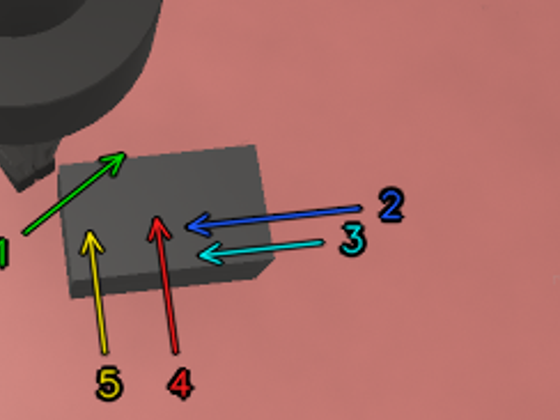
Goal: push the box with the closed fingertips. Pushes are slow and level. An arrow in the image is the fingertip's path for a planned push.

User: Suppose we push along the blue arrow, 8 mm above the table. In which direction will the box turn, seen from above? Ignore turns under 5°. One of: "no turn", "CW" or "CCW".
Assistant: no turn
